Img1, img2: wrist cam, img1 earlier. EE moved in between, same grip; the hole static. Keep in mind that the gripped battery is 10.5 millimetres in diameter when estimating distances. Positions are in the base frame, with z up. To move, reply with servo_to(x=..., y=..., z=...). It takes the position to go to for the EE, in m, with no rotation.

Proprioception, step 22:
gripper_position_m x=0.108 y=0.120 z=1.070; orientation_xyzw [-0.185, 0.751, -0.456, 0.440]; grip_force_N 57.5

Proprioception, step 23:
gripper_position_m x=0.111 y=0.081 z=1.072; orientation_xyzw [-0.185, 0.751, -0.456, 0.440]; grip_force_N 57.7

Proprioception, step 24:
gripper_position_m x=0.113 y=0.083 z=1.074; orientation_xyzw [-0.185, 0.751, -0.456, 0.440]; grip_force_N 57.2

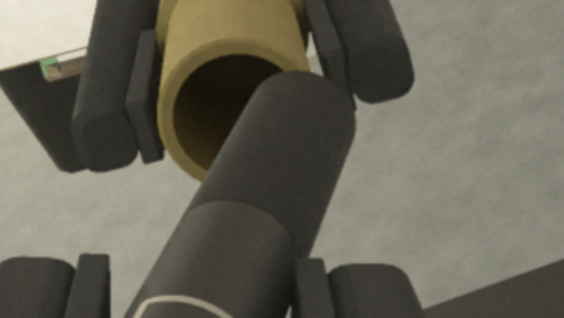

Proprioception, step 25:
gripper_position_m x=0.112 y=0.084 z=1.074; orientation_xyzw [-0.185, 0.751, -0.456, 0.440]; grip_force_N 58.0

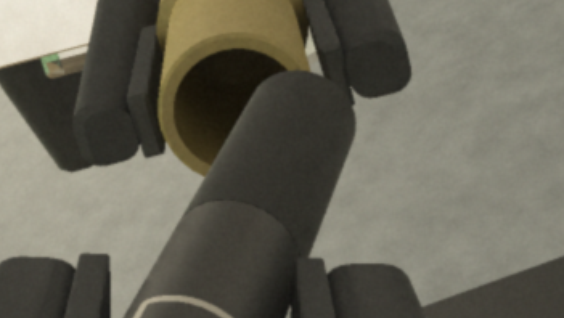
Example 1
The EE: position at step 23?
x=0.111 y=0.081 z=1.072
